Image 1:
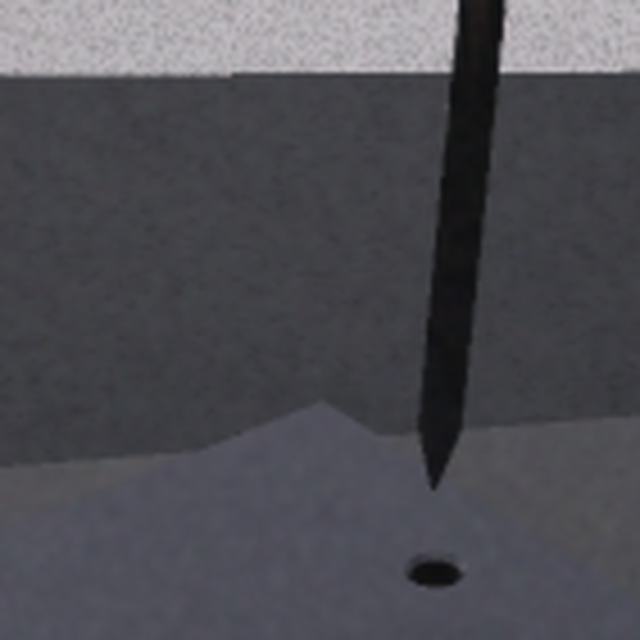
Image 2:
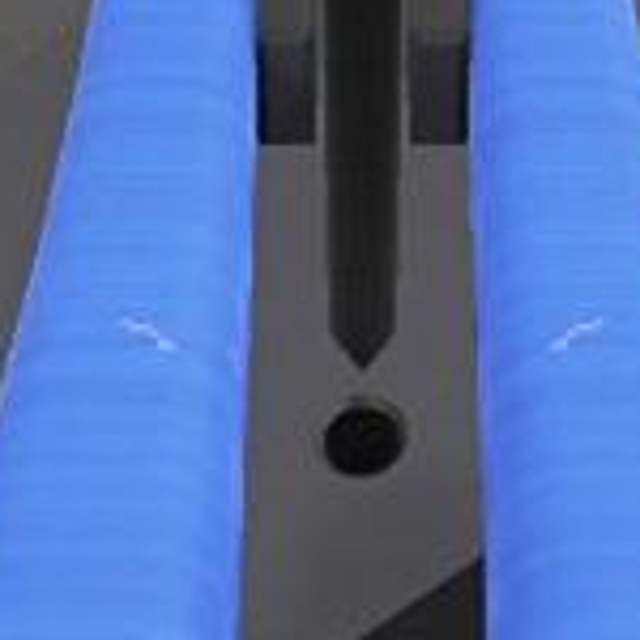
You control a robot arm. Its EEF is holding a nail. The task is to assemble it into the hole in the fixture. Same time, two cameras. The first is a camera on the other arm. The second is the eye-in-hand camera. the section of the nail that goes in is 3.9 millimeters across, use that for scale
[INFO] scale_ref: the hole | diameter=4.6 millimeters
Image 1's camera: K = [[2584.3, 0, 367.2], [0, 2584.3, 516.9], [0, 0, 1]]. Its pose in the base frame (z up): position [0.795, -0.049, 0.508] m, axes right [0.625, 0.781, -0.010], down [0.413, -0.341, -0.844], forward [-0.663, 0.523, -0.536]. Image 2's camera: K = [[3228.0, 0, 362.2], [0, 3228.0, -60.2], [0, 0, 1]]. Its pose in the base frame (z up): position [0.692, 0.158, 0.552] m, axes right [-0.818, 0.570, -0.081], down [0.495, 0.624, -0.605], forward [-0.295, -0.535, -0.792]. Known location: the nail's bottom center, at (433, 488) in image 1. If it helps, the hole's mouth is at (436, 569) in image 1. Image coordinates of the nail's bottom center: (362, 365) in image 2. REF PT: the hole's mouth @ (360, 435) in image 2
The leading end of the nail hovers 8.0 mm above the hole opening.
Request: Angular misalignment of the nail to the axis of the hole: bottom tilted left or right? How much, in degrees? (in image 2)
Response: Left, 4°
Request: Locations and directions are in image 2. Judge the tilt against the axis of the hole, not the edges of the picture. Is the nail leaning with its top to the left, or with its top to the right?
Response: Top to the right
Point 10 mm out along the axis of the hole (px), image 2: (346, 350)
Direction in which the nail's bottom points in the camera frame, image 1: [-0.08, 0.89, 0.46]
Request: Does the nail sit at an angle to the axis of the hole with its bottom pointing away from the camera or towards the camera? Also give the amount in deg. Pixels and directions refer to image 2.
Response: Away, 6°
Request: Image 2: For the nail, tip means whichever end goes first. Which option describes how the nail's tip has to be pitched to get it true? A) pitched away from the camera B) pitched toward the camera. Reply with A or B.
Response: B
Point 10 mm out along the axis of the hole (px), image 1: (436, 472)
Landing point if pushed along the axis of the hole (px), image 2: (373, 432)
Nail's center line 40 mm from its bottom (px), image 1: (478, 42)
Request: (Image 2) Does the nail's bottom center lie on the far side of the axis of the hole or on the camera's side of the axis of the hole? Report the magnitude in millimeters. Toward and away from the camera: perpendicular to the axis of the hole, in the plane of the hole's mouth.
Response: 0 mm
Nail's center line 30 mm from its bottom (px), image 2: (362, 112)
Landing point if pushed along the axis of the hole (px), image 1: (433, 564)
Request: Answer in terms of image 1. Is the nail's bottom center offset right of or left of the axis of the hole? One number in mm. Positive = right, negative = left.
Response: 0
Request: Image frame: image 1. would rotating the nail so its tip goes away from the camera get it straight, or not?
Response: yes
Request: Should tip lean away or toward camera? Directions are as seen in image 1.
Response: away
